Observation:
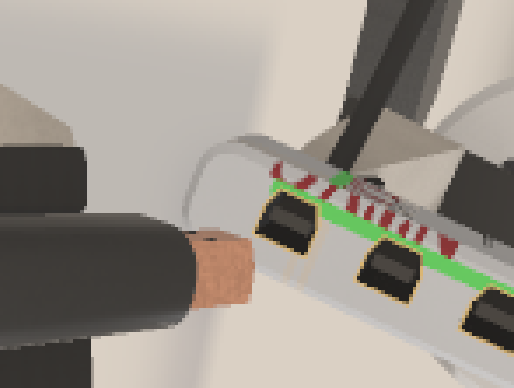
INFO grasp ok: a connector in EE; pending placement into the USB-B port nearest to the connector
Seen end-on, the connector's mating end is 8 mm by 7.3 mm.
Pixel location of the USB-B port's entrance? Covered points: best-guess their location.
(289, 221)
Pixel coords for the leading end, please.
(231, 264)
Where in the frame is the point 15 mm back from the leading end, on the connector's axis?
(131, 270)
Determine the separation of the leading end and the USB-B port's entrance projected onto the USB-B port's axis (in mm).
31.4
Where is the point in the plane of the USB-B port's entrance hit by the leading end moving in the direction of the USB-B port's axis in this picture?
(289, 220)
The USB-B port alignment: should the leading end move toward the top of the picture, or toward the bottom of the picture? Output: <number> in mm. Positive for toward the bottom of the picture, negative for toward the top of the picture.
0.2
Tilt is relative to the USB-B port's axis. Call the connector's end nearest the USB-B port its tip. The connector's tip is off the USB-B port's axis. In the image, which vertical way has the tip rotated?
Down
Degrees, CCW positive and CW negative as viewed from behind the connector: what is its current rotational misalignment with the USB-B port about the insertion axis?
15°
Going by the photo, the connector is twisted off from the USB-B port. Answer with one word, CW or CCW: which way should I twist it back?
CW
